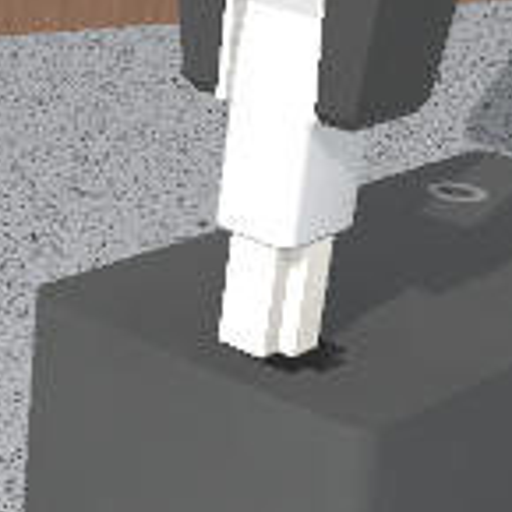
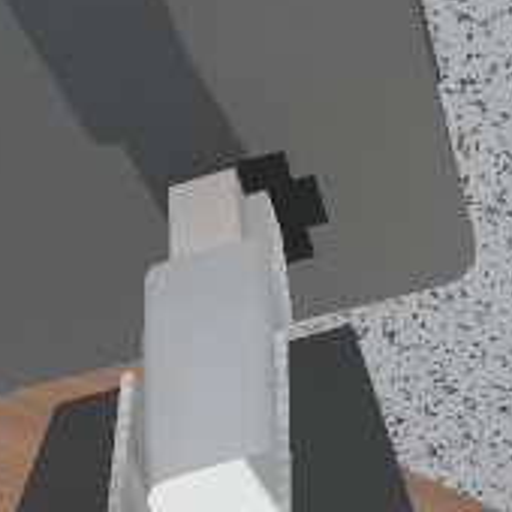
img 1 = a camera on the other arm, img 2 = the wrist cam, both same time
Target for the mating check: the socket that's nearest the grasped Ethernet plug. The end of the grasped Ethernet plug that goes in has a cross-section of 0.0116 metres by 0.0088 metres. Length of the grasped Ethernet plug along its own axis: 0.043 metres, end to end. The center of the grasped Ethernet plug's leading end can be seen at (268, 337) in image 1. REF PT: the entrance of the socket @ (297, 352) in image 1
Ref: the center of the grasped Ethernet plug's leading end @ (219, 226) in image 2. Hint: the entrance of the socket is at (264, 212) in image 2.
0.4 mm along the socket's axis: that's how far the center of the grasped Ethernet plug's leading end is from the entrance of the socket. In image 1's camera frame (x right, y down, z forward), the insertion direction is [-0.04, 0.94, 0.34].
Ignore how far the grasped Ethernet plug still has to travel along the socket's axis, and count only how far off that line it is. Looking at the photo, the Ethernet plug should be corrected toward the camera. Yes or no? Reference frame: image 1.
Yes
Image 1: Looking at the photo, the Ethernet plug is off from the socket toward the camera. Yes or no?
No
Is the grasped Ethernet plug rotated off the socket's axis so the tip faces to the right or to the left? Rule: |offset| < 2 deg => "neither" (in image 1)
neither
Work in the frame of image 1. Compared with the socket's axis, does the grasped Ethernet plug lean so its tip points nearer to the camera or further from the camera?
Further
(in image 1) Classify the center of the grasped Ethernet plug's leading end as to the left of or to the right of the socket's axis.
Left
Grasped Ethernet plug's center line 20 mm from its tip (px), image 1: (289, 187)
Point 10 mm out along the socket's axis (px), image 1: (306, 276)
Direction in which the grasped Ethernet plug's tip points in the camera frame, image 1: [-0.06, 0.93, 0.37]
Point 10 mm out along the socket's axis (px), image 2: (266, 270)
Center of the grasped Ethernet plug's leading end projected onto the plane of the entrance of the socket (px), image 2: (219, 224)
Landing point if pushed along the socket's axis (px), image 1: (267, 340)
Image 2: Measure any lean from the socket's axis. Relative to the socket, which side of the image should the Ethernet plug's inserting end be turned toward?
Right
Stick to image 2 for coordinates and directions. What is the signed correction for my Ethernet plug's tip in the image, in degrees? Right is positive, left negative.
3°
